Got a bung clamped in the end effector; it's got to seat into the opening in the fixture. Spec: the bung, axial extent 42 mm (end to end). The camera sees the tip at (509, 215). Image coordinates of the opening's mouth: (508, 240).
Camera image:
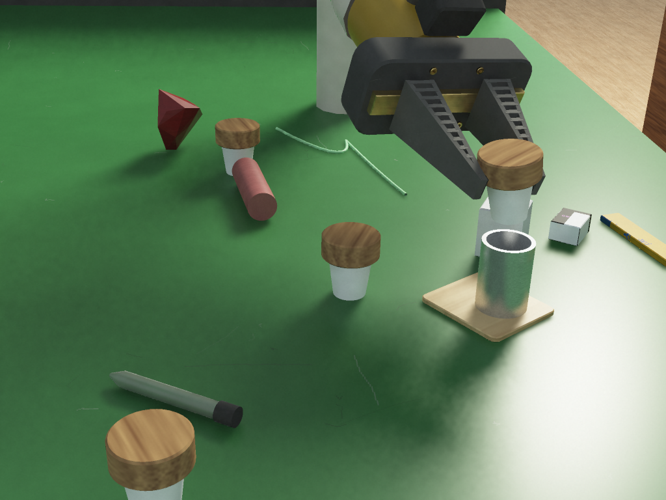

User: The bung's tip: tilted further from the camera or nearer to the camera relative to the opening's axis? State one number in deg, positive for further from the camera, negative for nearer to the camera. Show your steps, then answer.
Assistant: If it were straight, the bung would be seen about 66° from end-on
It's seen about 59° from end-on
Its top leans 66 - 59 = 7° nearer to the camera, so its tip points further from the camera
Answer: 7

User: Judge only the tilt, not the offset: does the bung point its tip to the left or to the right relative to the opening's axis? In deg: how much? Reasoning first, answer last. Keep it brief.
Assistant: Tip at (509, 215)
30 mm back along its center line: (509, 171)
If it were straight, that would be at (514, 168)
The difference has a component of 4.7 px to the left
At about 1.74 px/mm, that's 4.7 / 1.74 = 2.7 mm
Its top leans asin(2.7 / 30) = 5° that way, so its tip points to the right
Answer: right, 5°

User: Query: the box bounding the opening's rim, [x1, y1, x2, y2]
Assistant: [486, 231, 531, 250]

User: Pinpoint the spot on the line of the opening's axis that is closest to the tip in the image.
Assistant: (511, 216)
